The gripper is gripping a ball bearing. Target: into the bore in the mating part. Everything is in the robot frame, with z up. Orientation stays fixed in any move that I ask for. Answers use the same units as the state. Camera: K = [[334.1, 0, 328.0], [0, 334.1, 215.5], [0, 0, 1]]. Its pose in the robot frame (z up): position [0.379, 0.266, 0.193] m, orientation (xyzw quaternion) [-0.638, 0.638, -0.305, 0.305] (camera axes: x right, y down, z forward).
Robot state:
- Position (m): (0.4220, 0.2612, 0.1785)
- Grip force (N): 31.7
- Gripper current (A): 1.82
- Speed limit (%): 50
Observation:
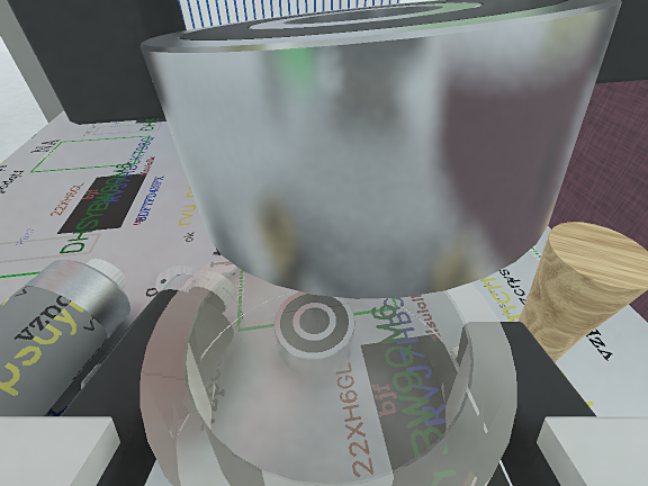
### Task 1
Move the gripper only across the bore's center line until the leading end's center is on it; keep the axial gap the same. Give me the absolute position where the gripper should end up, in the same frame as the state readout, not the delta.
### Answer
(0.4174, 0.2666, 0.1790)
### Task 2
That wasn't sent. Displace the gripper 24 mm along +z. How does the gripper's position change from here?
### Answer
(0.0000, 0.0000, 0.0240)
